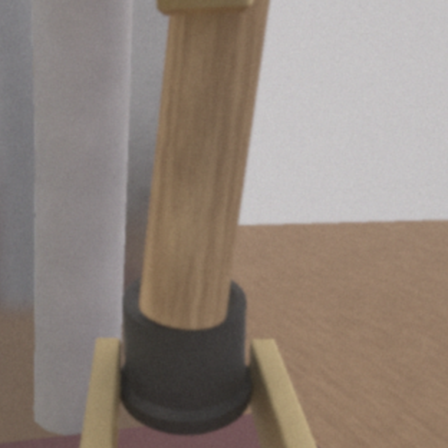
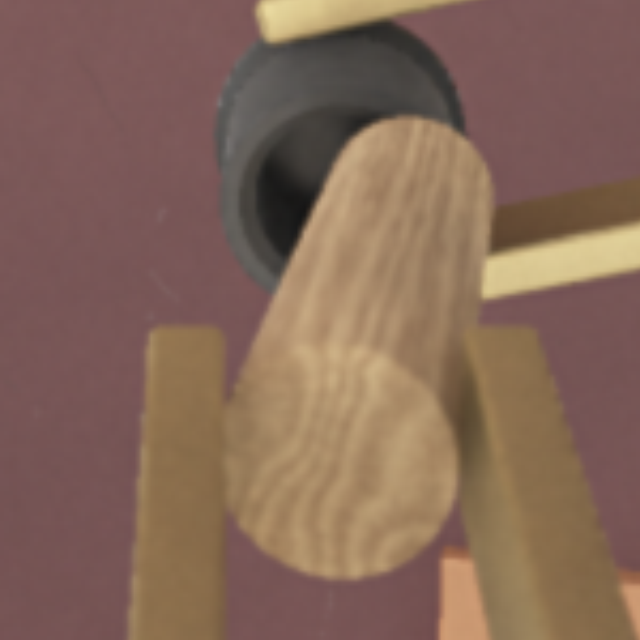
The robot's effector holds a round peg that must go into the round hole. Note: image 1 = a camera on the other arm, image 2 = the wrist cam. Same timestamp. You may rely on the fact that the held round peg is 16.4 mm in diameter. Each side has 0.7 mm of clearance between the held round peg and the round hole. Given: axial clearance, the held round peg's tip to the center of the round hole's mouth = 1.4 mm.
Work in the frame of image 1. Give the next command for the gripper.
Tilt the round peg's back end 7 degrees left and 6 degrees to the near side, pivoting on its tip. Shift the round peg 7.0 mm to the far side. Then slide it straight in.
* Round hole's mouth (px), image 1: (183, 295)
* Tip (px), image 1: (182, 308)
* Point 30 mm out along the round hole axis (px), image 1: (181, 153)
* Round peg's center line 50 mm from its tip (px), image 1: (215, 40)
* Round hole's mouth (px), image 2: (341, 203)
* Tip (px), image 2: (410, 197)
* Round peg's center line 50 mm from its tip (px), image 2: (360, 373)
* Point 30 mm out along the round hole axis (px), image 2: (345, 331)
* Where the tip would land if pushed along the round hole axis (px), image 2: (410, 192)
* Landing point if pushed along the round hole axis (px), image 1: (182, 314)
